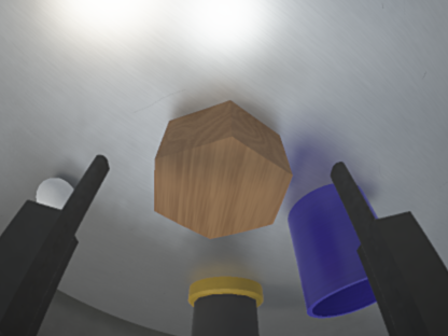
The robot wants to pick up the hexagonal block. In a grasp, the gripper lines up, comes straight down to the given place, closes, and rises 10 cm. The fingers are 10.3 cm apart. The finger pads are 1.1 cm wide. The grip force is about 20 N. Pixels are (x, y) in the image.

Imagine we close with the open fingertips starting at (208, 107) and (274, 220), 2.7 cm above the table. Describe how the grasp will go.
It's held firmly, and lifts cleanly.
